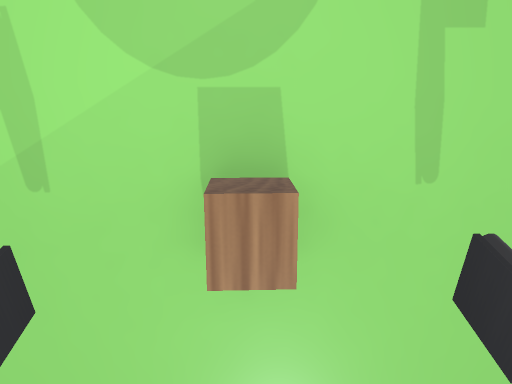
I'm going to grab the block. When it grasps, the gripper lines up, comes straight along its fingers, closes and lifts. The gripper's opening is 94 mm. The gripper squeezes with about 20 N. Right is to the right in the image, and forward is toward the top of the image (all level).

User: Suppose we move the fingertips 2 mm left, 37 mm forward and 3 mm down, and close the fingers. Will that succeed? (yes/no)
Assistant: no
